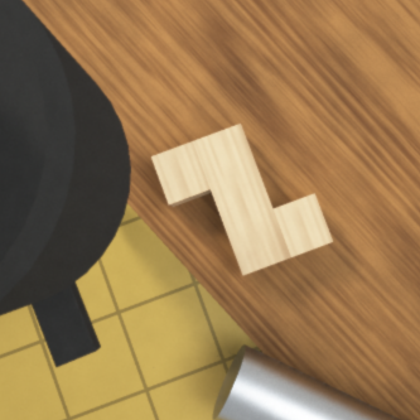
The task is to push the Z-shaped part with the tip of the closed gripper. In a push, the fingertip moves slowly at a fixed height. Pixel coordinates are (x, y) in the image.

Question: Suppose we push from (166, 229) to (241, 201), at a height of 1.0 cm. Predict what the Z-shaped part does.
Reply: It slides along with almost no turn.

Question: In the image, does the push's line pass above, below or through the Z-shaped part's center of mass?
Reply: Through it

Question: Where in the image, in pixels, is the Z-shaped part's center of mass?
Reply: (241, 200)
